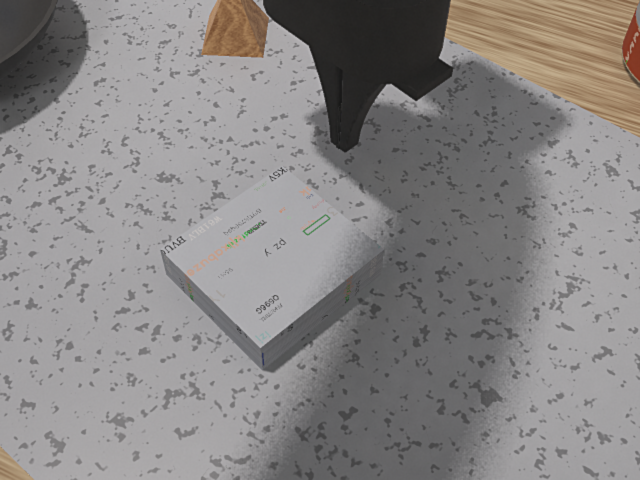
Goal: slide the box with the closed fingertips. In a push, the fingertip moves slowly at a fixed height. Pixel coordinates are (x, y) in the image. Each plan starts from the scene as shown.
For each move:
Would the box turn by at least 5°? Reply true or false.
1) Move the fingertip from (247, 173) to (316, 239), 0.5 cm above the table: true
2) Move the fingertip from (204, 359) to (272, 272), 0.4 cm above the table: false
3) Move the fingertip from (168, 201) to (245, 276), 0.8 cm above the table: true
